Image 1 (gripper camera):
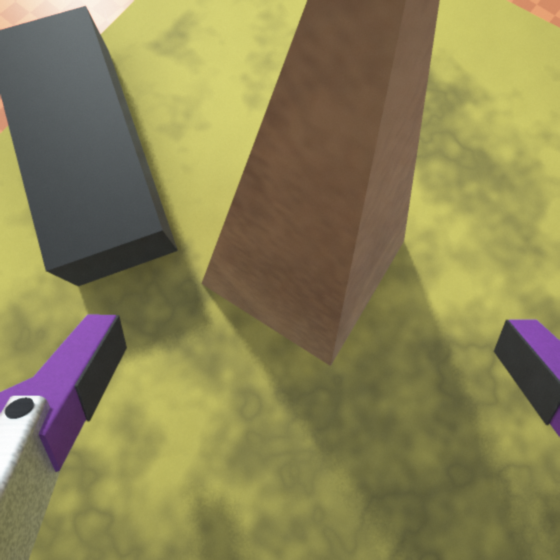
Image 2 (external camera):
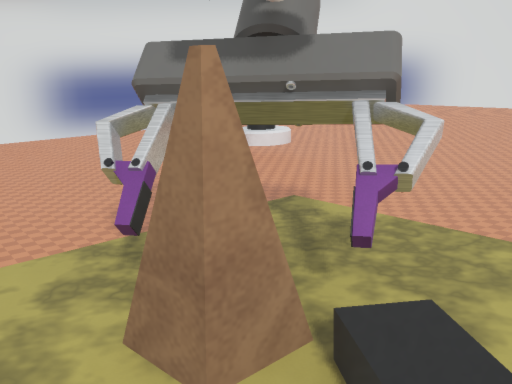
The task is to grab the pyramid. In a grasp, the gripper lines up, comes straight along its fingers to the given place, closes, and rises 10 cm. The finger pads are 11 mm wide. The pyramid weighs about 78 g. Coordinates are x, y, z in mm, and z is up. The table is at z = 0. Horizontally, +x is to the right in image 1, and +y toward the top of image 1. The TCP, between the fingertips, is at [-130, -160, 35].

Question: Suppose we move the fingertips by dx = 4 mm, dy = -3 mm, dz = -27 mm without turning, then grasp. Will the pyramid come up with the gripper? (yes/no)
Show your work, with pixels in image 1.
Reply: Open fingertips: [167, 351] and [467, 354]
Their height above the table: 8 mm
Way in: clear.
The fingers overlap it by 4 mm from their tips.
They meet a corner or a slope.
That's too steep for friction to hold.
Answer: no
